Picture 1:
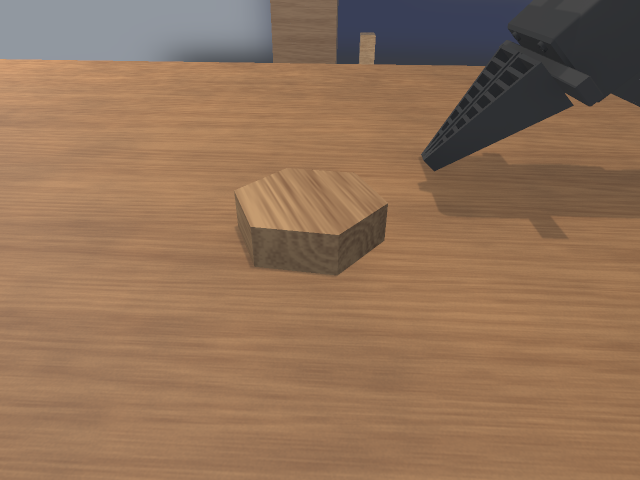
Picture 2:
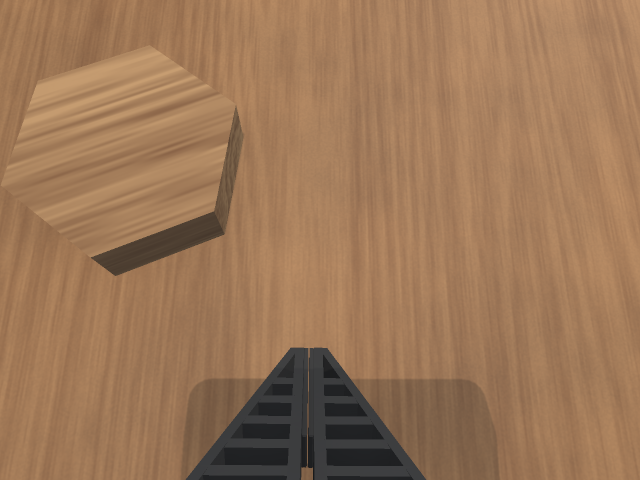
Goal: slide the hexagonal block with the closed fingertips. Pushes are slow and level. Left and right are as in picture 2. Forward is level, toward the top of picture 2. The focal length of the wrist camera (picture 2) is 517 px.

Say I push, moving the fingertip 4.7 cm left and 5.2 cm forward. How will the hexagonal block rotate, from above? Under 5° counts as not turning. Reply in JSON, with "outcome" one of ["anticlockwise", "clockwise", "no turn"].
{"outcome": "no turn"}

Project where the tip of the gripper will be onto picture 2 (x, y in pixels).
[143, 176]
